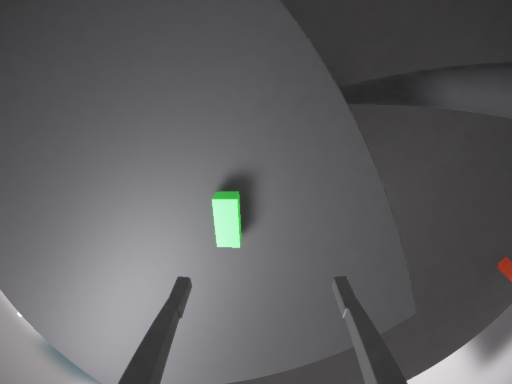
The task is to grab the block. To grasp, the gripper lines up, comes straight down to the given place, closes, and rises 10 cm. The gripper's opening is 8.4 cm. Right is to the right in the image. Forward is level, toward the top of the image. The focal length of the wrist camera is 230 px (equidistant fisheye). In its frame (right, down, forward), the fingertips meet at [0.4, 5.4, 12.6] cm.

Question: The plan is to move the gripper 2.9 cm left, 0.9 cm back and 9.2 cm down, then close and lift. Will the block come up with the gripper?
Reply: Yes.
